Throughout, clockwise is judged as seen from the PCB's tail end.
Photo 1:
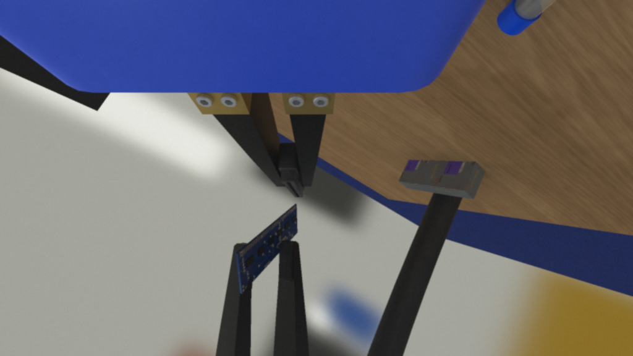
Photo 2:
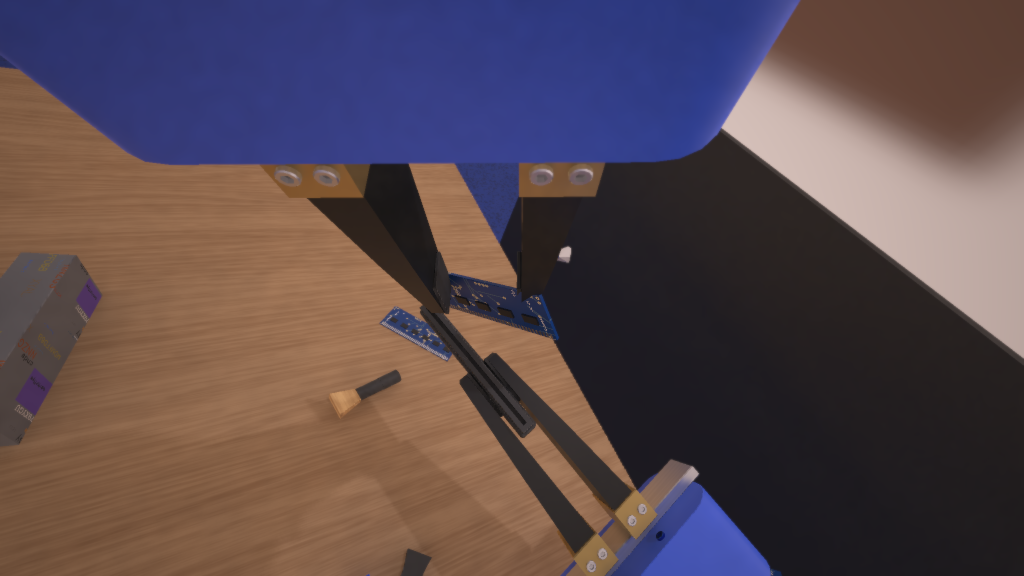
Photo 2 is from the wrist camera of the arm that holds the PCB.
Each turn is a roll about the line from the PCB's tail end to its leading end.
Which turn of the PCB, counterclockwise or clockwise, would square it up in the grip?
Counterclockwise
